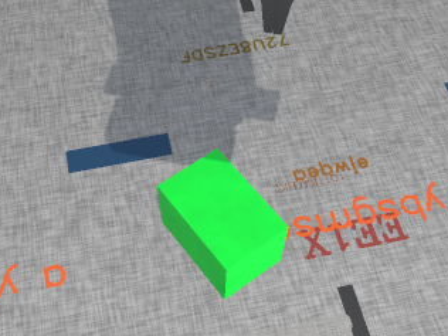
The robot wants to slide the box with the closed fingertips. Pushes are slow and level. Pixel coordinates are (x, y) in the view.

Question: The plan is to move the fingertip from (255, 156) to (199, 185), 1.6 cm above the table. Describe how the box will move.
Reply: It slides, and turns counterclockwise by about 25° (seen from above).
